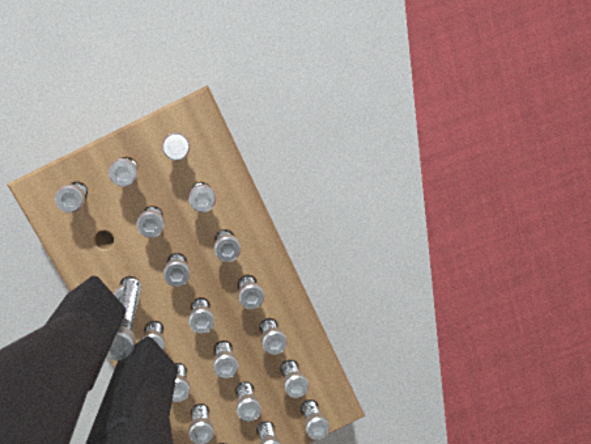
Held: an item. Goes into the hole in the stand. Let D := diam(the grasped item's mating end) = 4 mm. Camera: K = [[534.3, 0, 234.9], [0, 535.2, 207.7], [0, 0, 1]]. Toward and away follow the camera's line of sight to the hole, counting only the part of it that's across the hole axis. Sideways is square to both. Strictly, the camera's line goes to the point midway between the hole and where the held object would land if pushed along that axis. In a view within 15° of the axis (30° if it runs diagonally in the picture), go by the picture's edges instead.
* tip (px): (132, 285)
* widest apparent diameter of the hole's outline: 20 px
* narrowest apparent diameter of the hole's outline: 18 px
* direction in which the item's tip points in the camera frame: [-0.07, -0.31, 0.95]
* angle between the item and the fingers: 4.8°
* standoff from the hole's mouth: 11 mm
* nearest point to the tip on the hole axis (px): (97, 252)
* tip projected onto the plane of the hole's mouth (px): (136, 271)

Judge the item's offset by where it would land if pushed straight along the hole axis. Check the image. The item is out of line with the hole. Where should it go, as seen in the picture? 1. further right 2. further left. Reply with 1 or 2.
2

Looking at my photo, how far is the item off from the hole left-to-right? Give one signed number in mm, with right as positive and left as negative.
+10 mm

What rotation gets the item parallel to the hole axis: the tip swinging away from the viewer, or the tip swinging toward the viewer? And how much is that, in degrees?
away, 7.0°

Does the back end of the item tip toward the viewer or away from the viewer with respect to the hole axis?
away

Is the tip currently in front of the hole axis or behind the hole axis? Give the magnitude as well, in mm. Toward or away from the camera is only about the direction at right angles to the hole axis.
behind, 5 mm
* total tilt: 7.1°
